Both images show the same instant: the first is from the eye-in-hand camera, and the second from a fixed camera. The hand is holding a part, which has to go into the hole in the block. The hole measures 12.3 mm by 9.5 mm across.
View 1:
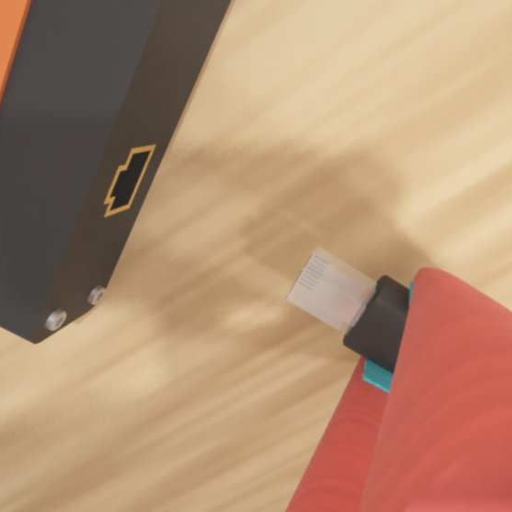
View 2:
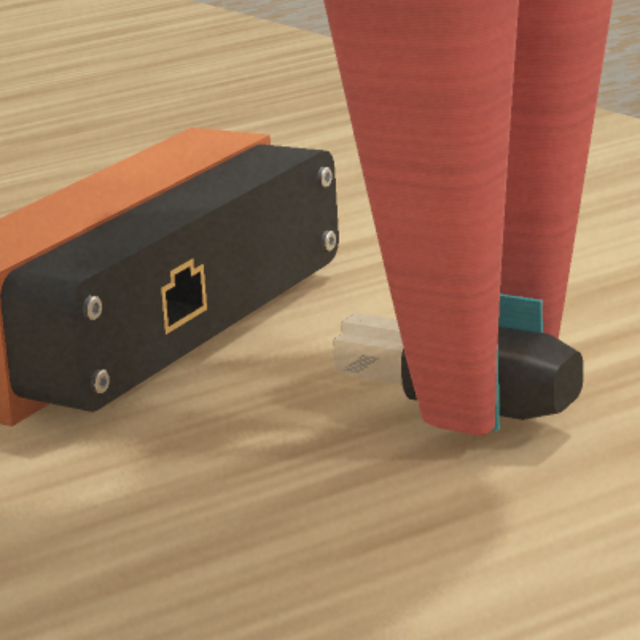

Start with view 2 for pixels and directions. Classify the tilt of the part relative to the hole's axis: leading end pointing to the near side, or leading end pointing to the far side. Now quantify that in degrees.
far side, 1°
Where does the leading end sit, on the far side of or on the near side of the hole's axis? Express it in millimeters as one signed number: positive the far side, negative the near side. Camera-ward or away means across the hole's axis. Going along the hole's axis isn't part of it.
+1.7
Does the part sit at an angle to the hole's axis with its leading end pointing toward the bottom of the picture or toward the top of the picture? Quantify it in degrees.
0°
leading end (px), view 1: (301, 272)
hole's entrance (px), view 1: (130, 180)
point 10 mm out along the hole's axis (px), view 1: (179, 208)
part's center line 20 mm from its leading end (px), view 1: (382, 320)
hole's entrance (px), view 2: (184, 298)
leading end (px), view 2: (349, 345)
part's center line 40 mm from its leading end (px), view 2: (554, 379)
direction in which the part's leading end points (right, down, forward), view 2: [-0.80, -0.11, 0.60]
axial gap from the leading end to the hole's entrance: 35.8 mm
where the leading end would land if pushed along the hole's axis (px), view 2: (186, 318)
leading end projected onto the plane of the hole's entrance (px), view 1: (140, 177)
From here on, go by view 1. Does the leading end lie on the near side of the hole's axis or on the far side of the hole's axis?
far side
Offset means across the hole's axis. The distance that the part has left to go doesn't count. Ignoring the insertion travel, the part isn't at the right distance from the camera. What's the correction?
Bring it closer to the camera.
